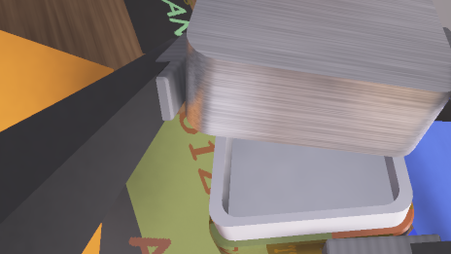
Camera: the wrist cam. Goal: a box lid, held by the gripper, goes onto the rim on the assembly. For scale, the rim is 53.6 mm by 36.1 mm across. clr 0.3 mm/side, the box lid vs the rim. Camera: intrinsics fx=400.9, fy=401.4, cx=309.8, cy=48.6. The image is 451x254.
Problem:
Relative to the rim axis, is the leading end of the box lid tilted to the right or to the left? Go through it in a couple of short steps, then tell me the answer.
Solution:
Leading end at x=305, y=83
20 mm back along its center line: x=323, y=26
If it were straight, that would be at x=303, y=29
The difference has a component of 20.5 px to the right
At about 4.33 px/mm, that's 20.5 / 4.33 = 4.7 mm
Its rear end leans asin(4.7 / 20) = 14° that way, so its leading end points to the left
Answer: Left
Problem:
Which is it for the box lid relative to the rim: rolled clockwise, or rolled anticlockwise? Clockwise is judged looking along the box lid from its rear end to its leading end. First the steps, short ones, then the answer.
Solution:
Across its leading end, its midline runs from x=196, y=67 to x=405, y=97
Matched to the rim, that would run from x=195, y=74 to x=404, y=91
So it's rolled about 4° clockwise
Answer: Clockwise
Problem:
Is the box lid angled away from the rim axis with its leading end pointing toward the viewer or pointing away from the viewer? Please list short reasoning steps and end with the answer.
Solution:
If it were straight, the box lid would be seen about 38° from end-on
It's seen about 43° from end-on
Its rear end leans 43 - 38 = 5° away from the viewer, so its leading end points toward the viewer
Answer: Toward
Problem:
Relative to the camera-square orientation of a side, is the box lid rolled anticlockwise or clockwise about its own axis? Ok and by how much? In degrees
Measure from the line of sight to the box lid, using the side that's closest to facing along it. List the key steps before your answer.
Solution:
Across its leading end, its midline runs from x=196, y=67 to x=405, y=97
Square to the camera, that would run from x=204, y=51 to x=407, y=116
So it's rolled about 13° anticlockwise
Answer: Anticlockwise, 13°
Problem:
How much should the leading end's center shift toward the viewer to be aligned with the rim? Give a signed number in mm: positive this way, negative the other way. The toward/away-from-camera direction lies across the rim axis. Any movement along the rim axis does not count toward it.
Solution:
10.3
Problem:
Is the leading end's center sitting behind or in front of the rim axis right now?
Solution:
Behind
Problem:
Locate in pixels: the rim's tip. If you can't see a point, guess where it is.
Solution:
x=308, y=154
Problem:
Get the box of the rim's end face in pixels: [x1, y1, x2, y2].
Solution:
[206, 96, 417, 228]
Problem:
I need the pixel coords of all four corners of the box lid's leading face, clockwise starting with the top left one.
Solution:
x=210, y=19, x=394, y=49, x=420, y=161, x=178, y=132
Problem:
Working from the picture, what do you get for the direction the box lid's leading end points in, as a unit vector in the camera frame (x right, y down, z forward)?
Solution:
[-0.22, 0.71, 0.66]
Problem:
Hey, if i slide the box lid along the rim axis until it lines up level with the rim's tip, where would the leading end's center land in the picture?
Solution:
x=307, y=123
